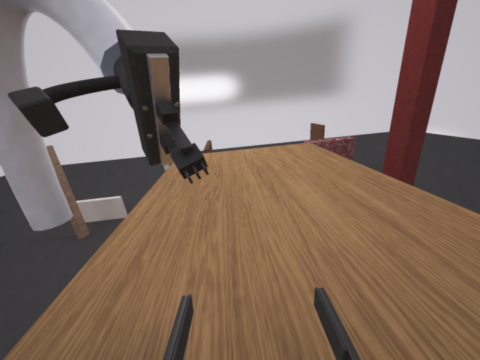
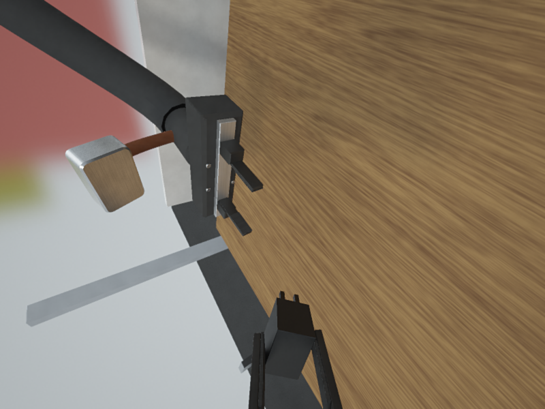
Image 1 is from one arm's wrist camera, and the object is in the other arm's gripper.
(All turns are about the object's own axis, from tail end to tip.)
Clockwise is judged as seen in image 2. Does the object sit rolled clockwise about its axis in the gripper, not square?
Yes
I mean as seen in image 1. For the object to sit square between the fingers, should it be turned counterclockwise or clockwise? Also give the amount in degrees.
Clockwise, 19°
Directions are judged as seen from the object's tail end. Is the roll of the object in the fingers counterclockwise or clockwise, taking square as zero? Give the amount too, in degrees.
Clockwise, 19°
